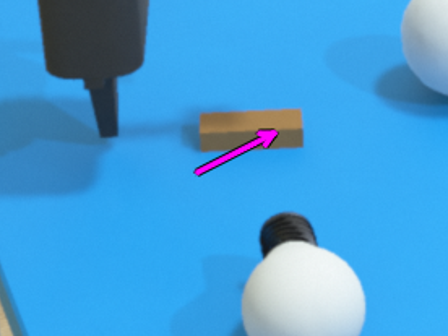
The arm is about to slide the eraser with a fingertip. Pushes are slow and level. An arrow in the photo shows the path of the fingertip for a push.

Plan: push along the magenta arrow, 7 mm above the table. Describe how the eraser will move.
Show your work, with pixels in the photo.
The push goes from (197, 172) to (274, 133).
In the photo, it goes mostly right.
The center of mass is at (251, 130).
The push's line passes below the center of mass.
Pushing right, below the center of mass, turns it counterclockwise.
Answer: It slides, and turns counterclockwise by about 15° (seen from above).
